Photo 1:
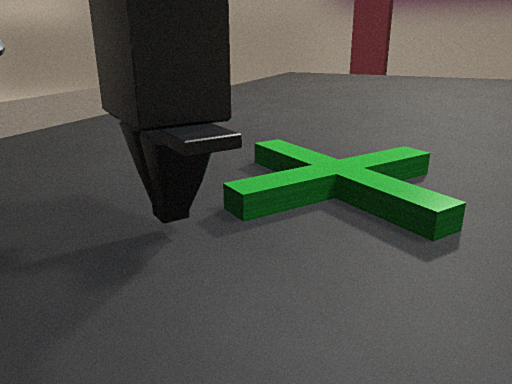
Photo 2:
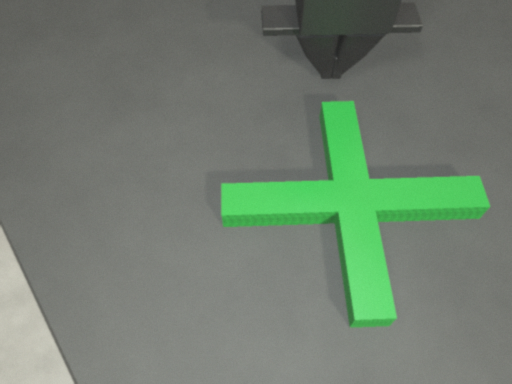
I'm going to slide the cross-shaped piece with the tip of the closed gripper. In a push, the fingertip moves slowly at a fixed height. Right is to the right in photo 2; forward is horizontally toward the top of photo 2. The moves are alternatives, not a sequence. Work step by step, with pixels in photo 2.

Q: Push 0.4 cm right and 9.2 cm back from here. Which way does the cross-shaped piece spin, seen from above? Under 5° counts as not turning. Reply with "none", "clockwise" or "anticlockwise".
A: Center of mass: [351, 201]
Path: [329, 72] to [347, 174]
The line of the push goes through the center of mass.
That leaves almost no lever to turn it.
Answer: none

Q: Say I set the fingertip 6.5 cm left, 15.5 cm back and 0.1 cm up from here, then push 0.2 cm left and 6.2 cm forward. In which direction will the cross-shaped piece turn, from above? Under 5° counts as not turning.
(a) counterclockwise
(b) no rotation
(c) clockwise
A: Center of mass: [351, 201]
Path: [239, 264] to [237, 174]
Looking along the push, its line passes 7.1 cm left of the center of mass.
Pushing on the left turns it clockwise.
Answer: c

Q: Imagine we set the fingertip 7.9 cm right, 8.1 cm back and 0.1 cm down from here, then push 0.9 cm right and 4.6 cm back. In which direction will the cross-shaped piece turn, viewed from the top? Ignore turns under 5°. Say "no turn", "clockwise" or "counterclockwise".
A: Center of mass: [351, 201]
Path: [458, 161] to [490, 222]
Looking along the push, its line passes 7.9 cm left of the center of mass.
Pushing on the left turns it clockwise.
Answer: clockwise

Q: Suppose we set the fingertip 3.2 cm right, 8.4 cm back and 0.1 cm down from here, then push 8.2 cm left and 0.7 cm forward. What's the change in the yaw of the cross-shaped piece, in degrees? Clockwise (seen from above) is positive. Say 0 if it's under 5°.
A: Center of mass: [351, 201]
Path: [389, 165] to [265, 156]
Looking along the push, its line passes 3.0 cm right of the center of mass.
Pushing on the right turns it counterclockwise.
Answer: -43

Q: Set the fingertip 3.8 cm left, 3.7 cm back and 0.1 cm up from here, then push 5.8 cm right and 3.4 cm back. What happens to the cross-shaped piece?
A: Center of mass: [351, 201]
Path: [281, 108] to [369, 147]
Looking along the push, its line passes 4.3 cm left of the center of mass.
Pushing on the left turns it clockwise.
Answer: It slides, and turns clockwise by about 25° (seen from above).
